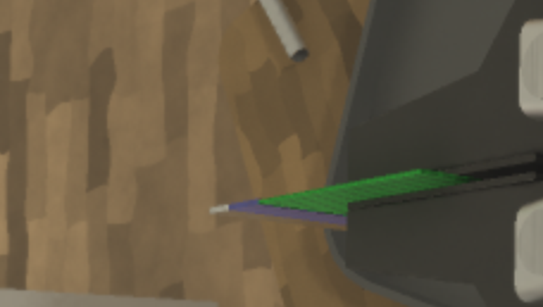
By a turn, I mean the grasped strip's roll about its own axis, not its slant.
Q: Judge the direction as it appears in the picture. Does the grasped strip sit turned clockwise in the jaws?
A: yes

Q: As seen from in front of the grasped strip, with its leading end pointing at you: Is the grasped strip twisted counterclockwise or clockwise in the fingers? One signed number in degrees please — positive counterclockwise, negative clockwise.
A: 1.6

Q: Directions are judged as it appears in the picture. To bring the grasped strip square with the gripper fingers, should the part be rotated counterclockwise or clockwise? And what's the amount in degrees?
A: counterclockwise, 1.6 deg

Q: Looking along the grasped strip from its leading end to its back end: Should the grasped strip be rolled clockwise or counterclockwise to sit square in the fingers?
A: clockwise
